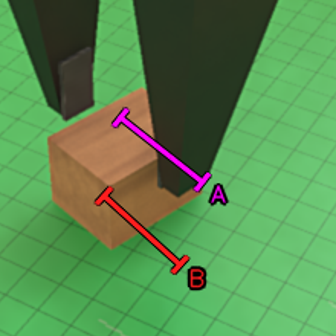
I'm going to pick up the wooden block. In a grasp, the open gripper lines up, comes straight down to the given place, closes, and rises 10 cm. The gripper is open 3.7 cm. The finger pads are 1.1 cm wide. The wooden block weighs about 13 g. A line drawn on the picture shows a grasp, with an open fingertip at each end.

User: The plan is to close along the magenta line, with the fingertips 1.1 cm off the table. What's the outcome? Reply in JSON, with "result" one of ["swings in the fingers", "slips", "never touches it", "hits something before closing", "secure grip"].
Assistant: {"result": "secure grip"}
